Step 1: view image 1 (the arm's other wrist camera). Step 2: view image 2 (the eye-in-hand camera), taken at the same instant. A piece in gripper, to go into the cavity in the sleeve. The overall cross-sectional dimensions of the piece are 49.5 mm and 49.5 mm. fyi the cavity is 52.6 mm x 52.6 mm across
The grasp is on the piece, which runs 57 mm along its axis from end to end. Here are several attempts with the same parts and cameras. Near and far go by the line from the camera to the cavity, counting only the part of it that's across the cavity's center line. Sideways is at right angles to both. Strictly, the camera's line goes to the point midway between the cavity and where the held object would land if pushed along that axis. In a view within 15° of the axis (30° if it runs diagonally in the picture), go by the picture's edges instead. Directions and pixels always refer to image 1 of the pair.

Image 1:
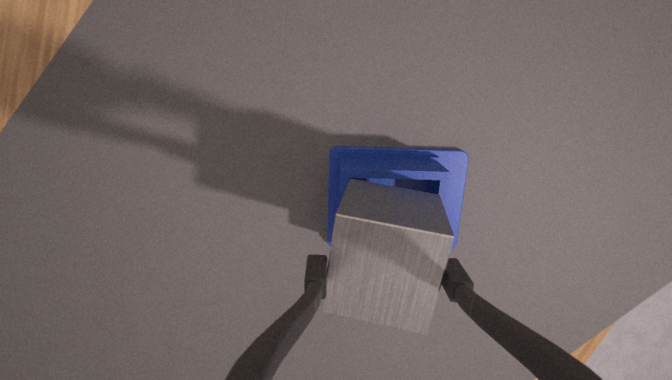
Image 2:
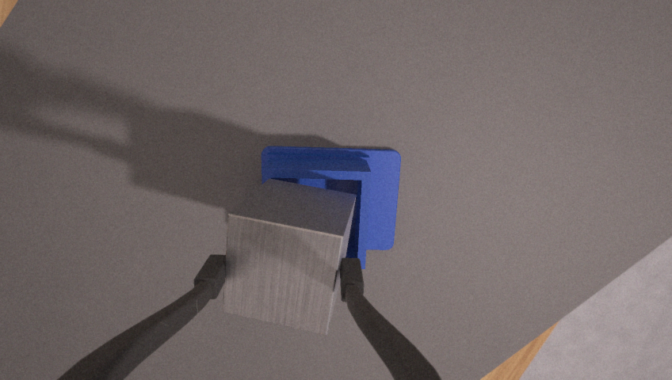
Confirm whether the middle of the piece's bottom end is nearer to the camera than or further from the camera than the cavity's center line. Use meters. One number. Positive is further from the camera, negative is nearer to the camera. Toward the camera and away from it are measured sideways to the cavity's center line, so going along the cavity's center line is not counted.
-0.0021

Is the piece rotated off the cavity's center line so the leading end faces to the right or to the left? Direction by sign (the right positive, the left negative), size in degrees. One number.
9

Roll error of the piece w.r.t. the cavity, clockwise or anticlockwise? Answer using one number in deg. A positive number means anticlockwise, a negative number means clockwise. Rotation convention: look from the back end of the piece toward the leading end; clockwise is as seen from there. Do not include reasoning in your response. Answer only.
-7
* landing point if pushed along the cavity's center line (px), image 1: (383, 220)

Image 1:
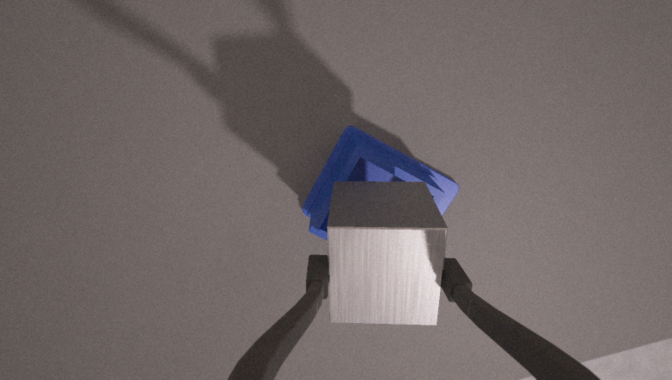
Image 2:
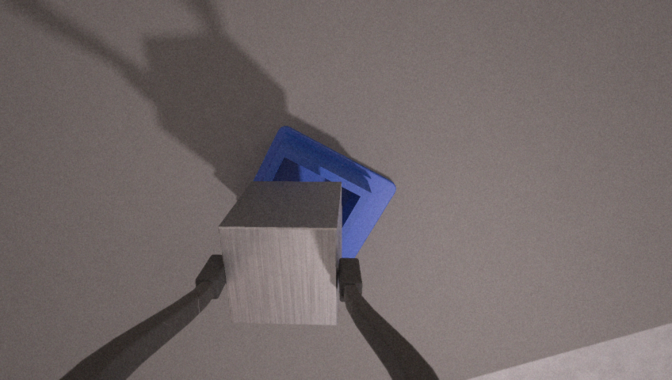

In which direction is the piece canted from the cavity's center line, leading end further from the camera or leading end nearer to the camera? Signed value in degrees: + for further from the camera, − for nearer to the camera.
-3

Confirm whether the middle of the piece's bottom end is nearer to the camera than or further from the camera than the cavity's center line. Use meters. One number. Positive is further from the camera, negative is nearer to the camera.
-0.0026

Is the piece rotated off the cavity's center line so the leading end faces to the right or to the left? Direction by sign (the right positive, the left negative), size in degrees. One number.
5

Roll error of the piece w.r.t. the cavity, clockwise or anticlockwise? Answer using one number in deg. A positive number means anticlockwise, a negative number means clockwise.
29
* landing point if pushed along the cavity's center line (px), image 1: (373, 209)

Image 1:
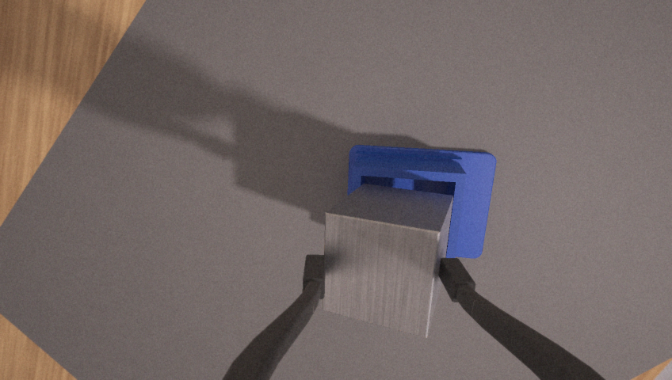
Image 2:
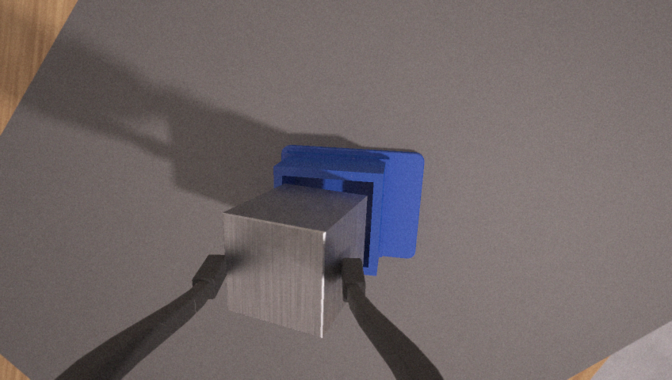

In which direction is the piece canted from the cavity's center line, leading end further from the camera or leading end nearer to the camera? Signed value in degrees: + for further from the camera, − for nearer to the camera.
2

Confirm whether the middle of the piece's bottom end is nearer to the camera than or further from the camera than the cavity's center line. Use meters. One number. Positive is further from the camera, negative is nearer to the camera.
0.0025

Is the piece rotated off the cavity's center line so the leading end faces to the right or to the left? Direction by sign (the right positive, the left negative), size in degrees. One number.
12

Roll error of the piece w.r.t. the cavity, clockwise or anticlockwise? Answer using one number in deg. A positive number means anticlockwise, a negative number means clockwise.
0
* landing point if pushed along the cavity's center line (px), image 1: (403, 226)
